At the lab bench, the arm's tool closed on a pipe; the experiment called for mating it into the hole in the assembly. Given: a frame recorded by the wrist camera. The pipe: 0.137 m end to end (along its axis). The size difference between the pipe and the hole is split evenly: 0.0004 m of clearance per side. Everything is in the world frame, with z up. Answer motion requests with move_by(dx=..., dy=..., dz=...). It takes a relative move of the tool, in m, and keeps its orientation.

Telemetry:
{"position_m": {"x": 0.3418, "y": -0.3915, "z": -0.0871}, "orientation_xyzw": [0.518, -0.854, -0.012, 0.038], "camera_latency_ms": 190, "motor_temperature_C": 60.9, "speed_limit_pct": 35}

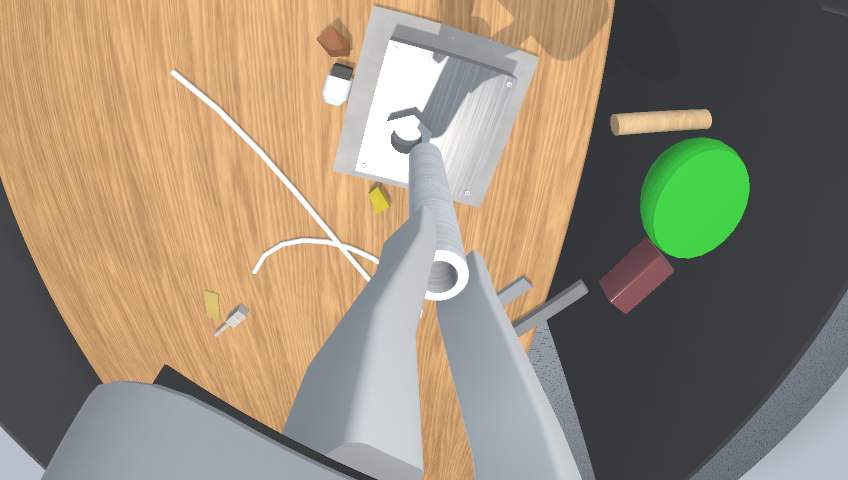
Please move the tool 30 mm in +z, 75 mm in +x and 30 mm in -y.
move_by(dx=0.0750, dy=-0.0300, dz=0.0300)
